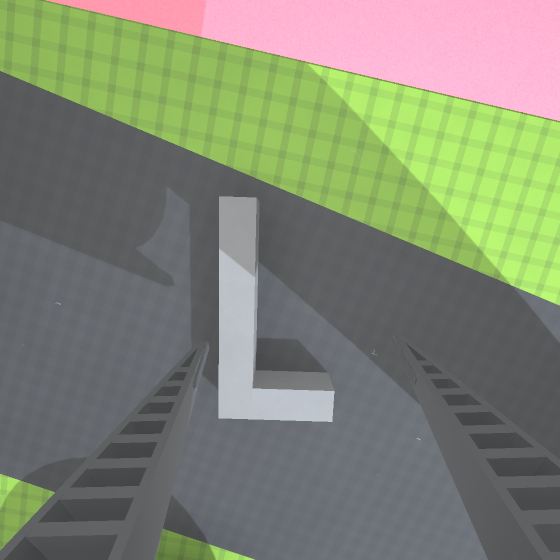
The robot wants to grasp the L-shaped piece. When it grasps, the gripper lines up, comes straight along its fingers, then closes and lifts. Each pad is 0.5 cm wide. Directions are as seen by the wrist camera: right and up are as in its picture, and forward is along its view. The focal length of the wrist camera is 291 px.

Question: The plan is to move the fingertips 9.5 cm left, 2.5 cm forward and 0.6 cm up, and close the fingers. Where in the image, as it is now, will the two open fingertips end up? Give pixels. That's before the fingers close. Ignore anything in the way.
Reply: (77, 327) and (236, 322)

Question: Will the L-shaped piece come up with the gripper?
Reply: No.

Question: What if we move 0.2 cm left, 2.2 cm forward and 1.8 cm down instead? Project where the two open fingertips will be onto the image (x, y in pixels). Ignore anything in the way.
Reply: (213, 365) and (375, 360)

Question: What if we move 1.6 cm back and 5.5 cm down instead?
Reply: (201, 454) and (403, 449)

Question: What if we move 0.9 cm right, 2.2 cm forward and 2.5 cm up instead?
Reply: (230, 299) and (391, 294)

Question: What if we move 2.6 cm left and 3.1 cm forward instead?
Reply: (182, 334) and (336, 330)

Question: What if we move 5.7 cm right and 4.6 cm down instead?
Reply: (305, 423) and (489, 418)

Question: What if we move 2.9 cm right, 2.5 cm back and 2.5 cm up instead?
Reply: (254, 305) and (469, 299)

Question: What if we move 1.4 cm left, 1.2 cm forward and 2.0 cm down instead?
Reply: (190, 371) and (361, 366)

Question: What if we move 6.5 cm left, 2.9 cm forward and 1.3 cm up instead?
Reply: (123, 316) and (279, 312)
